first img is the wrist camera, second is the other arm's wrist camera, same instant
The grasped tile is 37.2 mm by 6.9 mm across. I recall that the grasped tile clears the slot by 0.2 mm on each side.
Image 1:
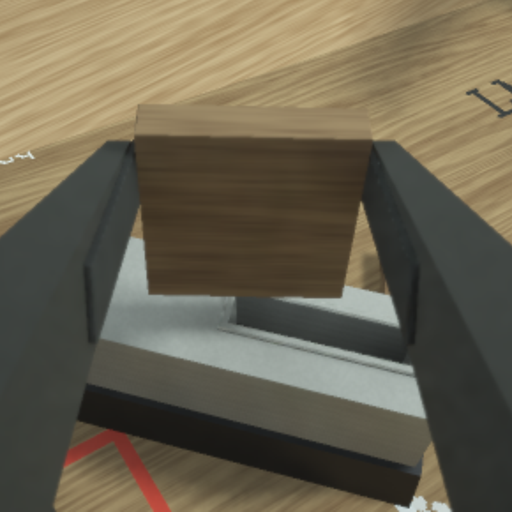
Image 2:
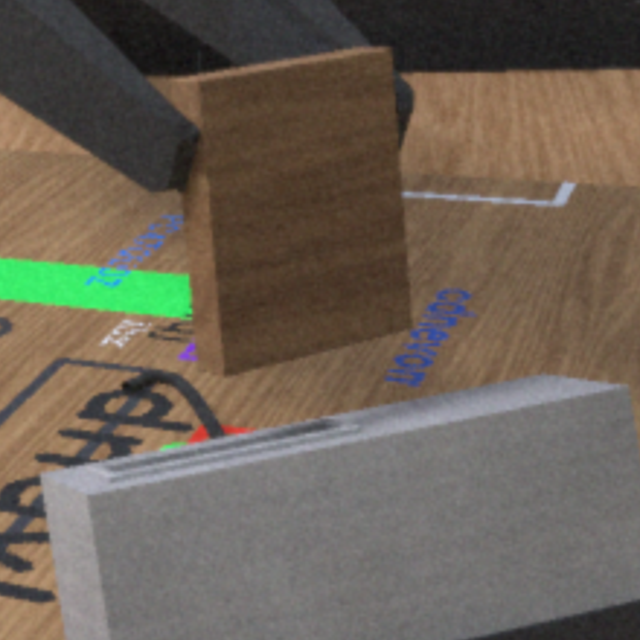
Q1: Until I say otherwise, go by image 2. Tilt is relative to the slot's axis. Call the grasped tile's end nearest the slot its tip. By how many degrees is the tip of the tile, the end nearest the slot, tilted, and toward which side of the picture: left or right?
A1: 4° to the left
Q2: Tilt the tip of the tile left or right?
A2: Right
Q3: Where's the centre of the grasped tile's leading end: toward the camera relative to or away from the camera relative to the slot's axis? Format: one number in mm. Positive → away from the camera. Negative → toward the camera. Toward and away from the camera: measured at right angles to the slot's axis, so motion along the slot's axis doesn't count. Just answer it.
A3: 6.3
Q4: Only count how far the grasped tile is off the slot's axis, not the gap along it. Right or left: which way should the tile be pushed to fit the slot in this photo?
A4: It should be pushed to the left.
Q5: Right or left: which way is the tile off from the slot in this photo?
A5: It's off to the right.
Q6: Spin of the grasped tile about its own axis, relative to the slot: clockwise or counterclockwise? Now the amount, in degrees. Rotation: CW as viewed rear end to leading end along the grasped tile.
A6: counterclockwise, 13°
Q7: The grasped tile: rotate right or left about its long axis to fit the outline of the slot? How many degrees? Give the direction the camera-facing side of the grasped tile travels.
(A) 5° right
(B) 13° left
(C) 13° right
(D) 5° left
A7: B
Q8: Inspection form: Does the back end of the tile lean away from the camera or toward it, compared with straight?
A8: The back end leans 8° toward the camera.
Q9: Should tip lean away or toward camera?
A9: toward
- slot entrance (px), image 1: x=322, y=326
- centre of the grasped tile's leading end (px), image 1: x=245, y=282
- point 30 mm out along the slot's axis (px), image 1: x=335, y=259
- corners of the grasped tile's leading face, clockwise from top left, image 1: x=151, y=265, x=338, y=269, x=341, y=299, x=148, y=295
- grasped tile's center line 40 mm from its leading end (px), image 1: x=252, y=142
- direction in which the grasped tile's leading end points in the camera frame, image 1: [-0.02, 0.73, 0.69]
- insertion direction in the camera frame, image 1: [0.00, 0.62, 0.79]
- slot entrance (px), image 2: x=222, y=445
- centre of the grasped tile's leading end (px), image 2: x=307, y=349
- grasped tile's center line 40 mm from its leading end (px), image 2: x=285, y=96
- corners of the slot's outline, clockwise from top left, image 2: x=100, y=464, x=323, y=420, x=345, y=425, x=116, y=471
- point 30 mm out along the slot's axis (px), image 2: x=191, y=252
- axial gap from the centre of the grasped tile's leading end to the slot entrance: 12.1 mm
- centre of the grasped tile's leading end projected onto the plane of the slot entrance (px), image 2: x=319, y=426
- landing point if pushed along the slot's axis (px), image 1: x=244, y=307
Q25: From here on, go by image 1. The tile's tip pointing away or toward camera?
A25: toward
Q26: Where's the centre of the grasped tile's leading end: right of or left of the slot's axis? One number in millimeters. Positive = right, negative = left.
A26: -16.2
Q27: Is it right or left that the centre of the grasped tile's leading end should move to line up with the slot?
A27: right
